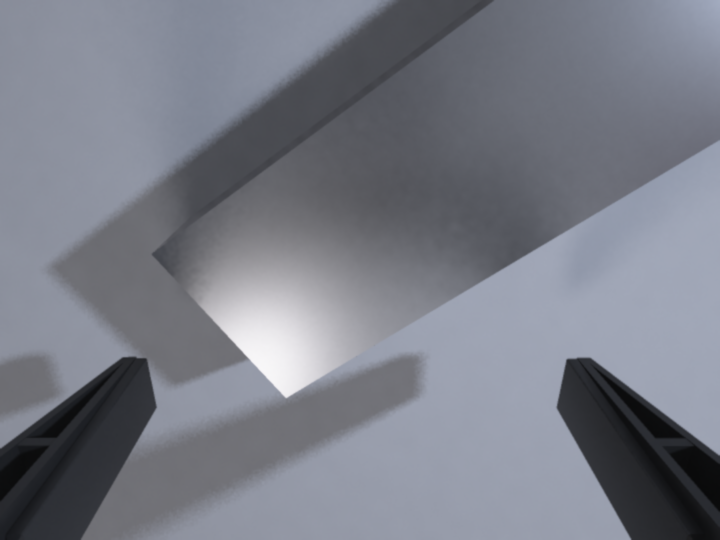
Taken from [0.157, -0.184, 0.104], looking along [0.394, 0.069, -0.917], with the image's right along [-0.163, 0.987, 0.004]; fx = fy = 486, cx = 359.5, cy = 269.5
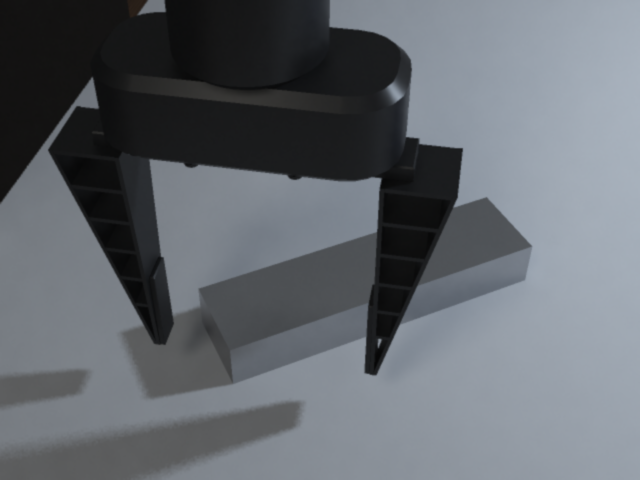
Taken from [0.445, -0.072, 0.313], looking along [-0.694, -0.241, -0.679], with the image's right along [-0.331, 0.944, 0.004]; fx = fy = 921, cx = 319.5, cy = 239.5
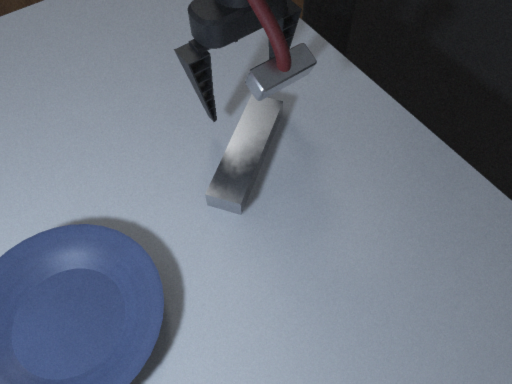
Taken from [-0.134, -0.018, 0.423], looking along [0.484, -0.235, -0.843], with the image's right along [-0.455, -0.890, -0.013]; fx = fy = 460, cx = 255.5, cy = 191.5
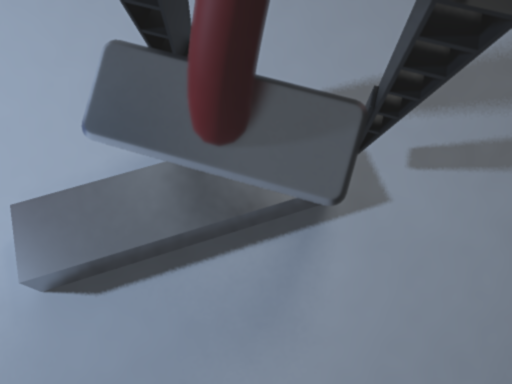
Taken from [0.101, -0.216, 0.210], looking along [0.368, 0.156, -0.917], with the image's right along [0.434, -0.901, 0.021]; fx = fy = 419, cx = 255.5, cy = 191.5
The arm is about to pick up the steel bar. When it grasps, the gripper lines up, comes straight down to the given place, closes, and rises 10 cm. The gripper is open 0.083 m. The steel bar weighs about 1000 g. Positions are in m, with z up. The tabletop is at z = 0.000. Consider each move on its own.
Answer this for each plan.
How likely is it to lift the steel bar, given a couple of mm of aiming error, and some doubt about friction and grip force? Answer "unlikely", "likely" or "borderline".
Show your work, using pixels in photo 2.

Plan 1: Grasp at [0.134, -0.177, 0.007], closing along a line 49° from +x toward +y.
Open fingertips: [287, 197] and [372, 299]
Their height above the table: 0.007 m
Way in: a finger hits the steel bar at [362, 281].
Answer: unlikely

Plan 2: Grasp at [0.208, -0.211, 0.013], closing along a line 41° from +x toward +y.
Open fingertips: [172, 263] and [225, 397]
Their height above the table: 0.013 m
Way in: clear.
The fingers overlap it by 0.009 m from their tips.
They only catch its edge, so the first finger pushes it aside.
Answer: unlikely

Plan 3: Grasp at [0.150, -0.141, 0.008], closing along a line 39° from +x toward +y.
Open fingertips: [356, 227] and [424, 348]
Their height above the table: 0.008 m
Way in: clear.
The fingers overlap it by 0.014 m from their tips.
Width at the pads: 0.039 m
Once gripped, the pads press on it about 5° from head-on.
Weight: about 1000 g
Center of mass: [368, 284], 0.010 m horizontally from the middle of where it's gripped
The pads can hold that.
Answer: likely
